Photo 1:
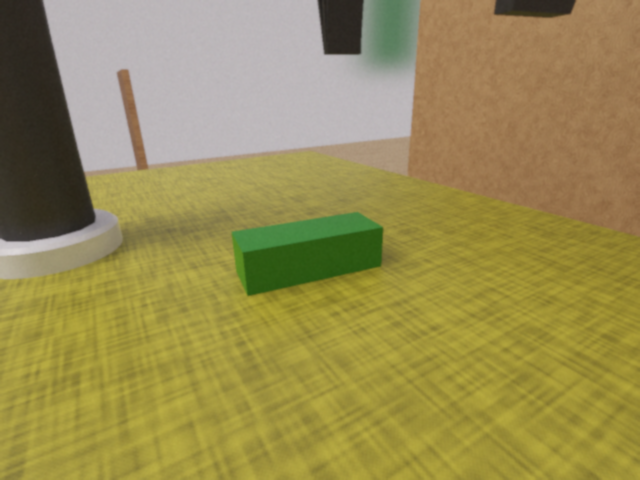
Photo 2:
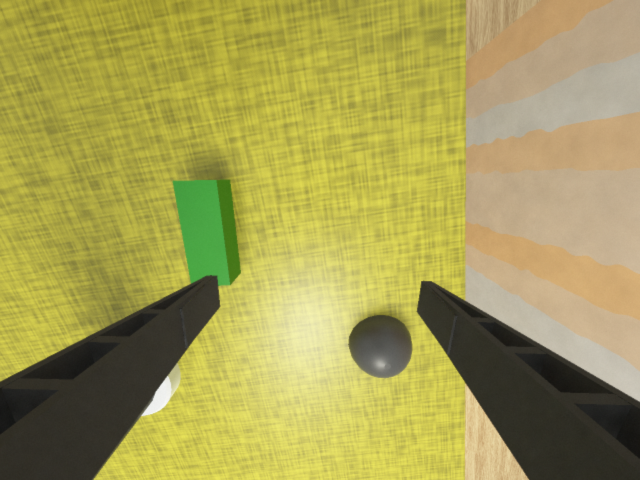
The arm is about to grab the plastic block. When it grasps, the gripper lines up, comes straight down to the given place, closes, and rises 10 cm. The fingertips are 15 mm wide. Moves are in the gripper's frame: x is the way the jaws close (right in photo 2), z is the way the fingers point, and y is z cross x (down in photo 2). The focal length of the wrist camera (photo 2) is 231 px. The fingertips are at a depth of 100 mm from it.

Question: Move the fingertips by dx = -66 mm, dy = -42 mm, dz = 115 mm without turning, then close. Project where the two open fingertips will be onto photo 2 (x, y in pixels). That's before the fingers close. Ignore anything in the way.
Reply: [195, 183] and [295, 186]

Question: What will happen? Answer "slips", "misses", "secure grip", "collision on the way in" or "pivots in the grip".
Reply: collision on the way in

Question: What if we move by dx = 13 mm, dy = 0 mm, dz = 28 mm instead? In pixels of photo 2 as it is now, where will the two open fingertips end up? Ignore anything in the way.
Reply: [264, 268] and [422, 272]

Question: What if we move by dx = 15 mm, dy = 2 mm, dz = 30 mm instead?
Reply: [268, 271] and [423, 275]

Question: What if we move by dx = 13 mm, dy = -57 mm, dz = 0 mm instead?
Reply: [240, 153] and [474, 159]

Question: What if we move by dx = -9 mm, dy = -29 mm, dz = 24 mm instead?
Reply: [215, 216] and [388, 220]

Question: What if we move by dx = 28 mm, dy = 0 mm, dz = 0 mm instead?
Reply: [283, 293] and [483, 298]

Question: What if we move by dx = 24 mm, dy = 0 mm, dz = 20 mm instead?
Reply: [280, 274] and [448, 278]

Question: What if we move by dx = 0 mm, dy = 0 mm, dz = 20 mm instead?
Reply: [234, 273] and [402, 277]

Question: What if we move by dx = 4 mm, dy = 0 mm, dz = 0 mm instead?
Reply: [227, 291] and [427, 296]
